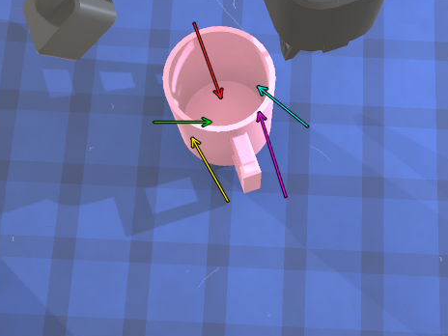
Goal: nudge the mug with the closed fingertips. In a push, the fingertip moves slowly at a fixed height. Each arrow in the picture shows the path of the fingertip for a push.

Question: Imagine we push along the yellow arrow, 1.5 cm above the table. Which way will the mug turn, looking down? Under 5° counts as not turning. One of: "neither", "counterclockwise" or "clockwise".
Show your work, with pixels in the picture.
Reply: The push goes from (227, 201) to (192, 138).
In the picture, it goes mostly up.
The center of mass is at (225, 113). Projected to the push's height, it's at (227, 122).
The push's line passes left of the center of mass.
Pushing up, left of the center of mass, turns it clockwise.
Answer: clockwise
